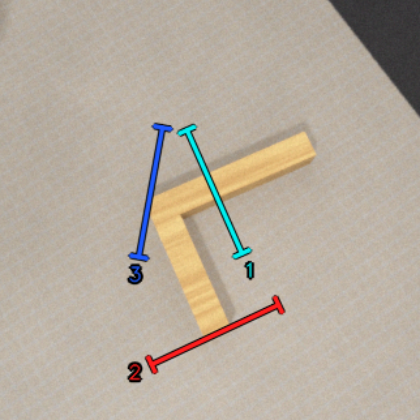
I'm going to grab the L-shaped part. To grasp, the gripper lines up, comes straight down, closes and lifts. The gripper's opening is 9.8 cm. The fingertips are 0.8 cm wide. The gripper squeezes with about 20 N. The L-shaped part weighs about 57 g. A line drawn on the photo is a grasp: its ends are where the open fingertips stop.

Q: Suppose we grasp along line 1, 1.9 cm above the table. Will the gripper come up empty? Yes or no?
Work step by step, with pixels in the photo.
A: Open fingertips: (187, 130) and (241, 253)
Way in: clear.
The fingers overlap it by 0.5 cm from their tips.
Width at the pads: 1.8 cm
Once gripped, the pads press on it head-on.
Weight: about 57 g
Center of mass: (215, 219), 2.2 cm horizontally from the middle of where it's gripped
The pads can hold that.
Answer: No
